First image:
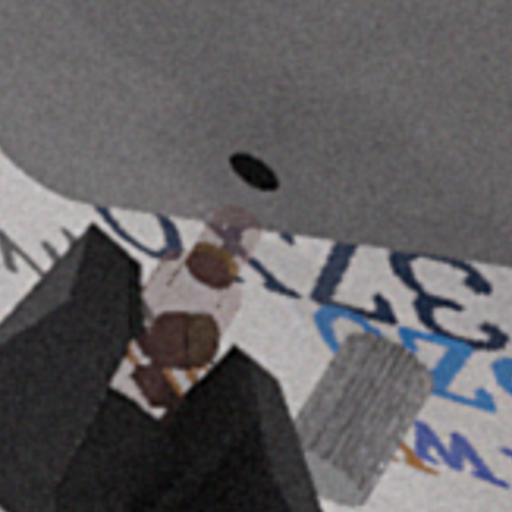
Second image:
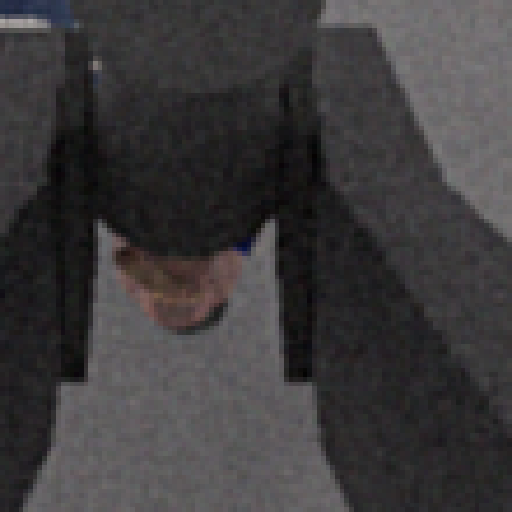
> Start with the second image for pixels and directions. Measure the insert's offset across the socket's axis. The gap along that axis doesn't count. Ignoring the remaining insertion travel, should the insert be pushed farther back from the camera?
Yes.

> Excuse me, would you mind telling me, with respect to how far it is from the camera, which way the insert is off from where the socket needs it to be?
Too near the camera

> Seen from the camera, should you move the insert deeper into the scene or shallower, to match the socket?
Deeper

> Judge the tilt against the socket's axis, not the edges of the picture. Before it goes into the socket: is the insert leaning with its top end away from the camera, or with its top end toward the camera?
toward

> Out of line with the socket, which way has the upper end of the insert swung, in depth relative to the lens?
Toward the lens

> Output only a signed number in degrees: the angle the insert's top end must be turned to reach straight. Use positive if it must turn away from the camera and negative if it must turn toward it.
10

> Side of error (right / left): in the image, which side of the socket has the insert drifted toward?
Left
